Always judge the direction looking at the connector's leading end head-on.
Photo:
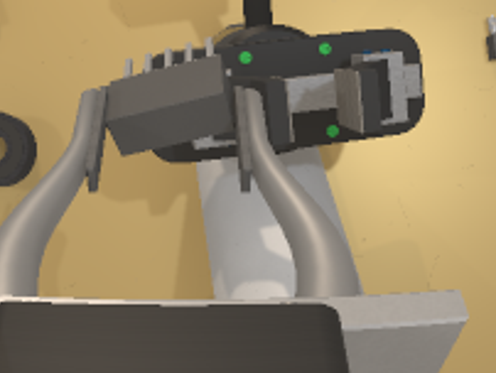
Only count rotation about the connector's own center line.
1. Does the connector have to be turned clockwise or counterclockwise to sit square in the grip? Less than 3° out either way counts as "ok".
counterclockwise
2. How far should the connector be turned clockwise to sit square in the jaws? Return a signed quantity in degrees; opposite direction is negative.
-17
